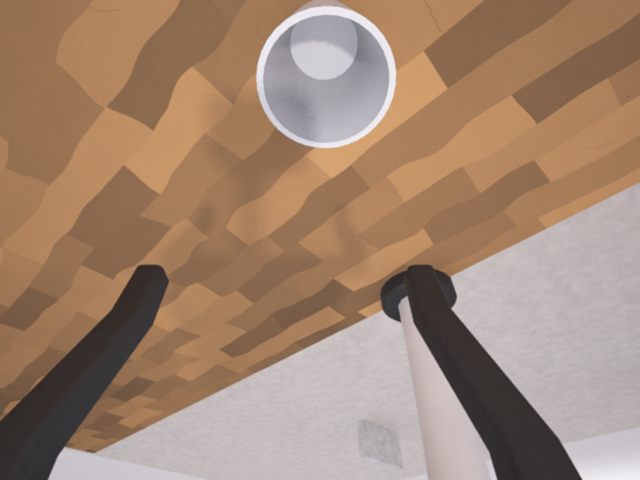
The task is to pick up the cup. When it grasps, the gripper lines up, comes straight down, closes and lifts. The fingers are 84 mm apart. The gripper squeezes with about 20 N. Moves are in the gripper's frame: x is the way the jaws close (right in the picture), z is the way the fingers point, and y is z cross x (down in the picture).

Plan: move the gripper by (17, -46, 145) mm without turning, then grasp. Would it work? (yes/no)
no

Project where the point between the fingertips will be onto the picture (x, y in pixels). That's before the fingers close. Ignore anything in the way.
(328, 15)
